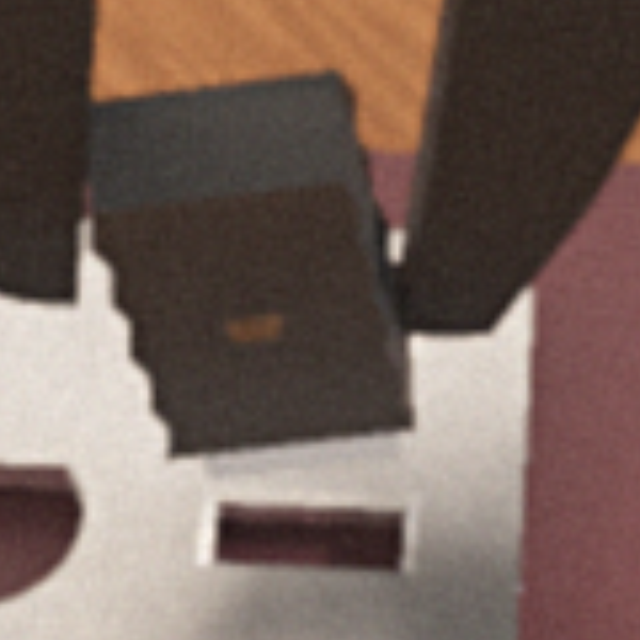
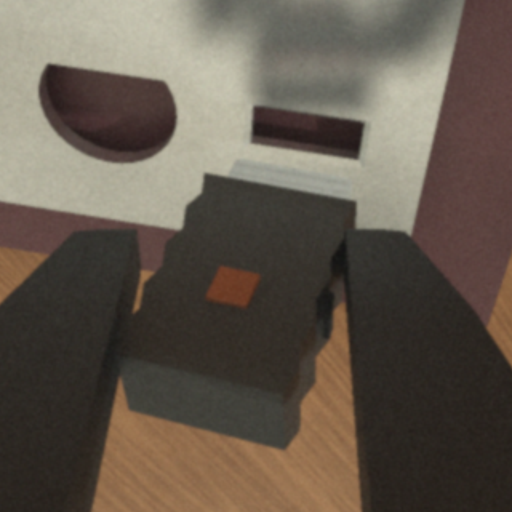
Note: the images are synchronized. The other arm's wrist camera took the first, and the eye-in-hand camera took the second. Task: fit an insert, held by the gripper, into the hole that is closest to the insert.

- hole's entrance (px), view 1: [308, 529]
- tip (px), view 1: [304, 438]
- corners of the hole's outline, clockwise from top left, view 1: [215, 494], [407, 503], [402, 564], [208, 556]
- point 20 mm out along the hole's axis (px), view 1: [300, 366]
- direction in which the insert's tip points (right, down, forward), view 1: [0.10, 0.45, 0.89]
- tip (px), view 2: [294, 185]
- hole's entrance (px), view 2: [305, 136]
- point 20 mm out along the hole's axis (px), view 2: [285, 225]
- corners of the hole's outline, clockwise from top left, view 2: [251, 108], [364, 126], [358, 163], [248, 146]
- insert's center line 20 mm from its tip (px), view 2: [247, 294]
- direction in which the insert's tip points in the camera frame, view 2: [0.29, -0.65, 0.70]
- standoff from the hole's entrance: 12 mm
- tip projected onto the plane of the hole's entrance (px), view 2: [305, 136]
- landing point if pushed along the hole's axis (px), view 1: [308, 529]
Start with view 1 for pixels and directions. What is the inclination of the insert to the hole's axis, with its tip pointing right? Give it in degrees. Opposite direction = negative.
9
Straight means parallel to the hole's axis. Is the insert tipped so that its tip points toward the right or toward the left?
Its tip points toward the right.
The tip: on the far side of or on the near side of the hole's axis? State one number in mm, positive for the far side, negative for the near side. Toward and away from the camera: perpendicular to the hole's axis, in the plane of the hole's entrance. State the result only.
0
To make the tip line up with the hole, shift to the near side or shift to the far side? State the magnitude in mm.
0 mm
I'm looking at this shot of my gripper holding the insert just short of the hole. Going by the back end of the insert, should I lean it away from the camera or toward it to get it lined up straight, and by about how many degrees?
Away from the camera, 4°
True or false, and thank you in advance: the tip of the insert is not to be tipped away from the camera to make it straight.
True
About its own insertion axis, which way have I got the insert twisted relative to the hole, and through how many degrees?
Counterclockwise, through 5 degrees.
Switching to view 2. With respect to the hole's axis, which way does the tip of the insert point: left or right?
right
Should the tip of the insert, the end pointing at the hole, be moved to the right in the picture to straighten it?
No
